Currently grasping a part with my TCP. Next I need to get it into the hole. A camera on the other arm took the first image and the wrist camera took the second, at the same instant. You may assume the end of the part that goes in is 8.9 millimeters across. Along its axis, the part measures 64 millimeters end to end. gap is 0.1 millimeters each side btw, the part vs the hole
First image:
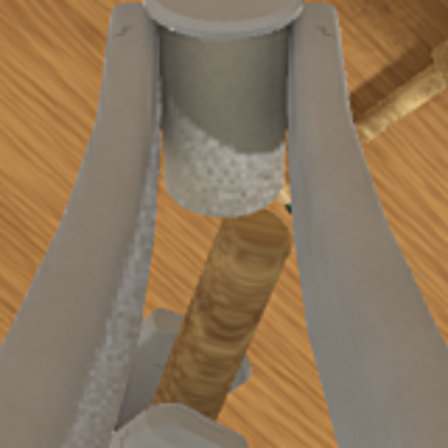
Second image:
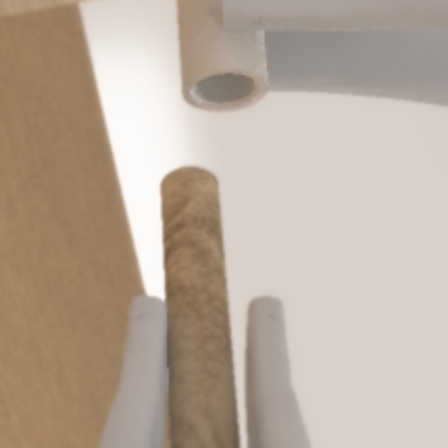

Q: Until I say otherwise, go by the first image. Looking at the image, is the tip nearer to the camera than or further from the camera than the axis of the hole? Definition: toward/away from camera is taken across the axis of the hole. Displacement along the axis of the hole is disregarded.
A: Further
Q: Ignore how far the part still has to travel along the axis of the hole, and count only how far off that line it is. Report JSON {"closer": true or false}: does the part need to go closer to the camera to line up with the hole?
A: {"closer": true}
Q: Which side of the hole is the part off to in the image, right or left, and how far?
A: Right, 4.1 mm
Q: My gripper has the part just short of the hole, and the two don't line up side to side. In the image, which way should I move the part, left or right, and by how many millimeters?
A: Left, 4.1 mm
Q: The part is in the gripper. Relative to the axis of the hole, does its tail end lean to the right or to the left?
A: Left
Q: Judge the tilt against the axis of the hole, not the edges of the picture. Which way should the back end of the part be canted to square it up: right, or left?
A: It should be canted right.
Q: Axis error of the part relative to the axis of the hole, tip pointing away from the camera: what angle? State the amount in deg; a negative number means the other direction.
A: +0.4
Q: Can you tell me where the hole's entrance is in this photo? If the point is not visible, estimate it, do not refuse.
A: (223, 177)
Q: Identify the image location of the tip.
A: (259, 226)
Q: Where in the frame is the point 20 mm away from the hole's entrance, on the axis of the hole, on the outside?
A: (223, 311)
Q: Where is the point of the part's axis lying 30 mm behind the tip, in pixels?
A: (191, 392)
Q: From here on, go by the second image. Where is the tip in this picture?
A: (188, 180)
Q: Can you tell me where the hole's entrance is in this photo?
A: (225, 91)
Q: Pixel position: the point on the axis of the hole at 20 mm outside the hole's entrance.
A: (234, 217)
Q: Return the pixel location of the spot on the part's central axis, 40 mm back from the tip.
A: (204, 424)
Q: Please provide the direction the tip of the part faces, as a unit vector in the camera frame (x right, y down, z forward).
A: [-0.06, -0.87, 0.49]
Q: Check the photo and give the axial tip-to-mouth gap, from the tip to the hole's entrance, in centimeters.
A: 1.22 cm
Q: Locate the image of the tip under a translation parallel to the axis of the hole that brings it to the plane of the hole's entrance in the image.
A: (184, 107)
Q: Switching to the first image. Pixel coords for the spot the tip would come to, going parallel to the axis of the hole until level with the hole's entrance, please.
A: (261, 143)
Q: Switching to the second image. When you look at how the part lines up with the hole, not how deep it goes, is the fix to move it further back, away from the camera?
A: No
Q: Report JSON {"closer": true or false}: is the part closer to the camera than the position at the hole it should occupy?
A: {"closer": false}
